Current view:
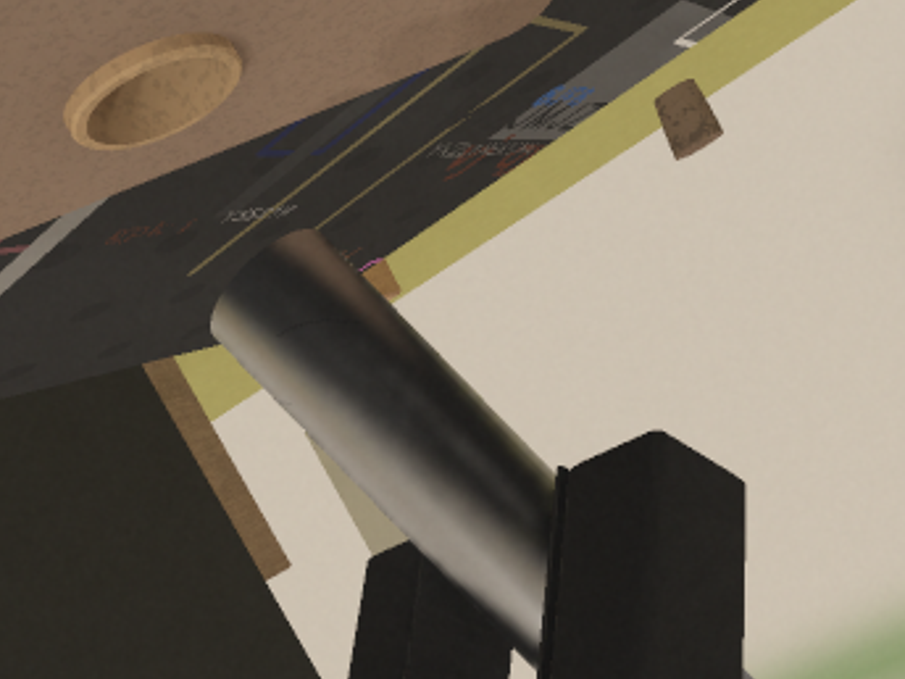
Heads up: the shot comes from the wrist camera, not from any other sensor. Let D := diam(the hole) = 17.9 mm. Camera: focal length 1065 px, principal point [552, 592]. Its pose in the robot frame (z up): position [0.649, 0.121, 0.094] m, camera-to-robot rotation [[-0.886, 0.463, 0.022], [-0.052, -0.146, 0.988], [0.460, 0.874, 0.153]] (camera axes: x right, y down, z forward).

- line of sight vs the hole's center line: 69 degrees
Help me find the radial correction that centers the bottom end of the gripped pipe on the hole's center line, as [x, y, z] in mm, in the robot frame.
[1.0, 0.7, 0.0]
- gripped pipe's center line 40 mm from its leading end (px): [506, 531]
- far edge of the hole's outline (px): [174, 129]
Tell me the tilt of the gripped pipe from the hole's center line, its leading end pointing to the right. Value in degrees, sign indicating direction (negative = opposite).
-15
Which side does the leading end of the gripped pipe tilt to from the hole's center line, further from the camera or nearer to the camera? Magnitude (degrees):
further, 12 degrees
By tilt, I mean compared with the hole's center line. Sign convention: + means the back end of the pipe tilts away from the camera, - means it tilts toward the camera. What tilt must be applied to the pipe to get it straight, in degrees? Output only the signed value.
+12
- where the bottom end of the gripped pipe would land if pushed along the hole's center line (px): [166, 96]
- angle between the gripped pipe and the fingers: 52 degrees
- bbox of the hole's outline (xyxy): [86, 57, 230, 145]
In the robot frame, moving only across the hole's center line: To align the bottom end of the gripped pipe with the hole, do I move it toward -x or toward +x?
+x
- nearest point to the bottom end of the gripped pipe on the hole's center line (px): [263, 292]
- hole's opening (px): [160, 103]
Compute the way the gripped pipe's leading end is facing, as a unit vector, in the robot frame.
[0.28, 0.17, -0.94]
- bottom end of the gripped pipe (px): [270, 287]
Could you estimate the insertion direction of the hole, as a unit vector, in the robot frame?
[0.00, 0.00, -1.00]
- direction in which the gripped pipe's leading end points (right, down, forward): [-0.69, -0.72, 0.03]
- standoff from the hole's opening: 23.7 mm
